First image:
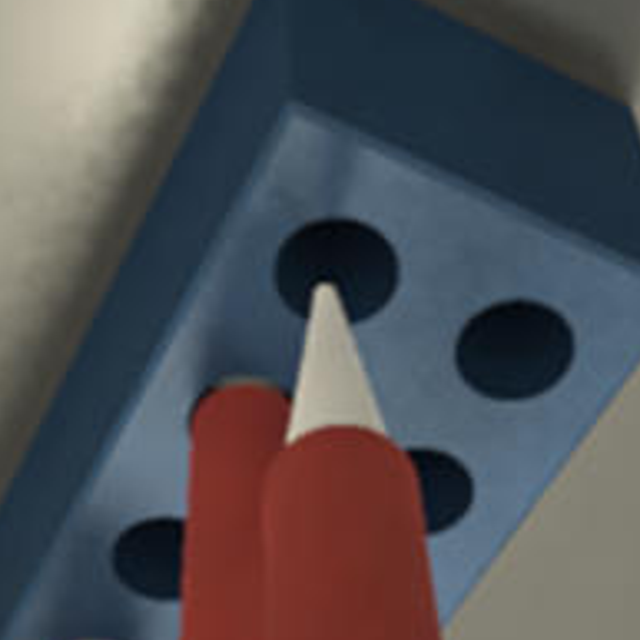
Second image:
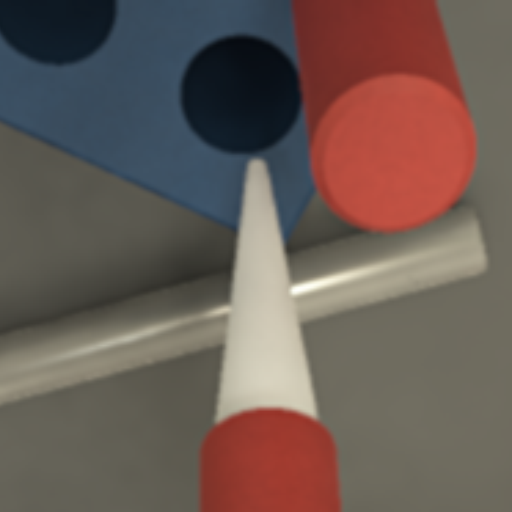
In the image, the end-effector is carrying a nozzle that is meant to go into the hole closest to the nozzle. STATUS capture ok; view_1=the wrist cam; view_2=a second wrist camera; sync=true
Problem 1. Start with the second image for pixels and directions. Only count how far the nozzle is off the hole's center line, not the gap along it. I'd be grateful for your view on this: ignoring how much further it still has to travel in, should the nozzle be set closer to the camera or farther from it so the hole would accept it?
closer

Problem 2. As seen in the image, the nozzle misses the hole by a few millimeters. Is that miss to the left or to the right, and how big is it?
To the right, 1 mm

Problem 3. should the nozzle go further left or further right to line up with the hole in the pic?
further left

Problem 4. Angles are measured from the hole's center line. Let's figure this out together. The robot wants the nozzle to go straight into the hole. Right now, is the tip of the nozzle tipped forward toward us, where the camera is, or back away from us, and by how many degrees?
Forward toward us, 10 degrees.

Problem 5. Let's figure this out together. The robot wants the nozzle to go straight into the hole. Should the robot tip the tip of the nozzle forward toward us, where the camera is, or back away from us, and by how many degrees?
Back away from us, 10 degrees.

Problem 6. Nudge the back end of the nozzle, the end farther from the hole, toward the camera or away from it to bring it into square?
Toward the camera
